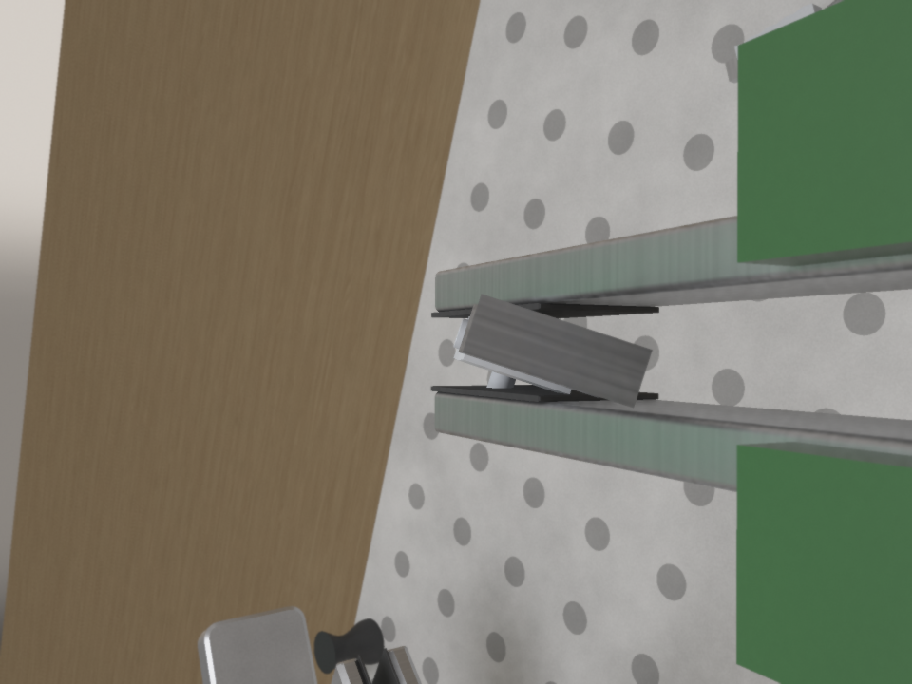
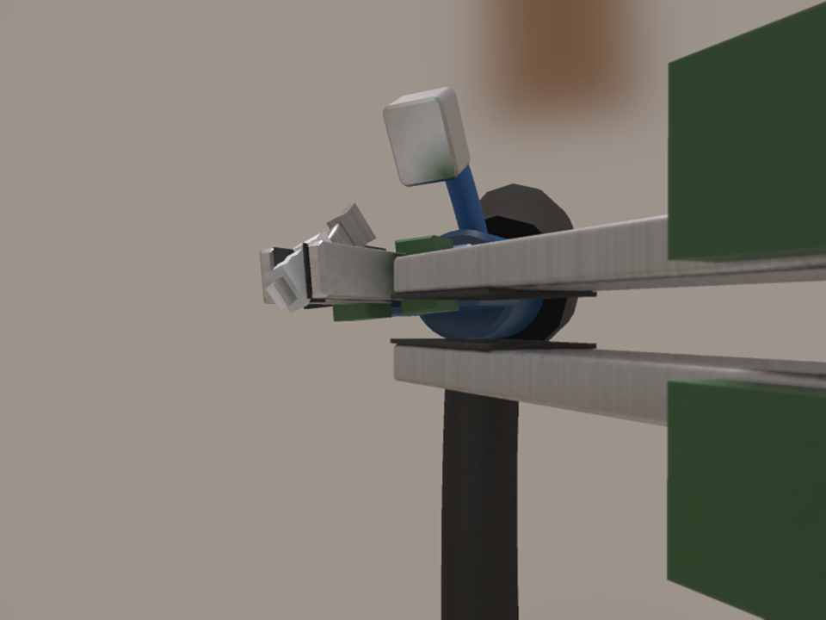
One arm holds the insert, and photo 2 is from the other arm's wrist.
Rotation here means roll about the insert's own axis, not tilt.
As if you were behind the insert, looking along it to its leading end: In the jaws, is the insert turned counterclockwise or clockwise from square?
clockwise
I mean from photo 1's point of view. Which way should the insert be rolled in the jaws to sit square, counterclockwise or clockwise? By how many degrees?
counterclockwise, 18°
